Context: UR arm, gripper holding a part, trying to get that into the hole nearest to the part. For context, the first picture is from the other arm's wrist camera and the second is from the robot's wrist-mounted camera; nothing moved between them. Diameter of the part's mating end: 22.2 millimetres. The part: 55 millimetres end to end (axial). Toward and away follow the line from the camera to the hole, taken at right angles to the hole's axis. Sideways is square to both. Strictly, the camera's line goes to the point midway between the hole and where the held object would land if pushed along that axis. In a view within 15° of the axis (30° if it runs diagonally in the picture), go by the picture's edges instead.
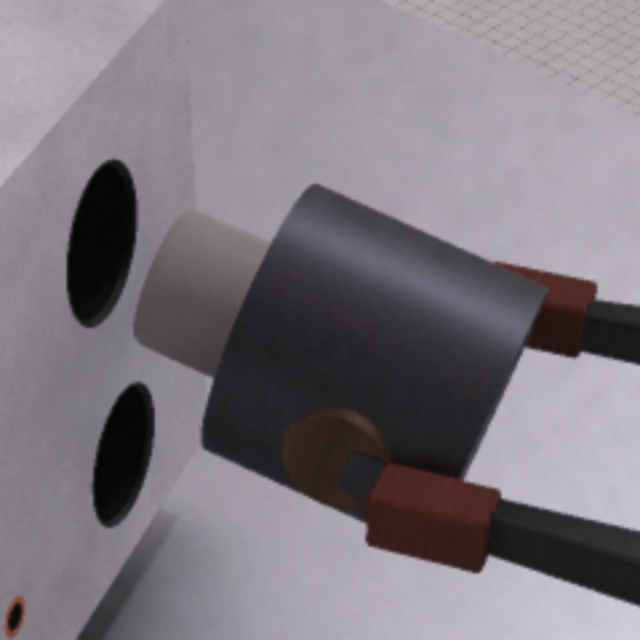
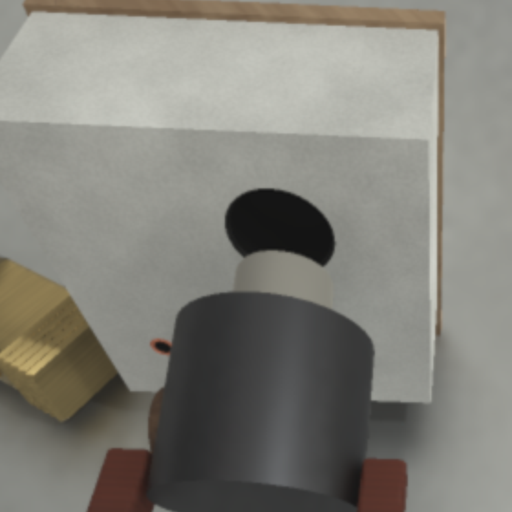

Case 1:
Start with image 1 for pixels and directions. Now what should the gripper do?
Swing the part's tail end 12° toward the top of the picture and 9° toward the viewer, pivoting on its leading end. Shift the part 2.5 mm toward the top of the picture and 4.1 mm toward the viewer. Then push it straight in.
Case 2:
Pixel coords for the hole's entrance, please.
[103, 244]
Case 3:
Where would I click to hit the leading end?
[163, 275]
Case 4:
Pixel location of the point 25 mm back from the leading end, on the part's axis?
[310, 342]
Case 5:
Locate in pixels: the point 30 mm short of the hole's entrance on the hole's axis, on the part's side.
[286, 284]
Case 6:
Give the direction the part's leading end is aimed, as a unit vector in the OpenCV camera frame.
[-0.90, -0.42, 0.05]
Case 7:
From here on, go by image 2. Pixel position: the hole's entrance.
[280, 235]
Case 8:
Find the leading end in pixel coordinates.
[285, 277]
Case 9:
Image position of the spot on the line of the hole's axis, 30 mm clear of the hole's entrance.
[257, 332]
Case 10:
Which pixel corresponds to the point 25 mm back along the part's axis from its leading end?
[274, 377]
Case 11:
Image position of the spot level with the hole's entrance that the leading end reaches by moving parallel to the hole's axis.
[291, 250]
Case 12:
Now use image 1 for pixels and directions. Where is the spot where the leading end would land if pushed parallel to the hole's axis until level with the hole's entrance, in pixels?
[110, 263]
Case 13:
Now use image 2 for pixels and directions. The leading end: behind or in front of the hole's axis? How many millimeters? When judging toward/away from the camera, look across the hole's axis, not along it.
3.6 mm behind
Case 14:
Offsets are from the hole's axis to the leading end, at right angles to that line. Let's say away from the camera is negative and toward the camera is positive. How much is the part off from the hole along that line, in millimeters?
-3.6 mm
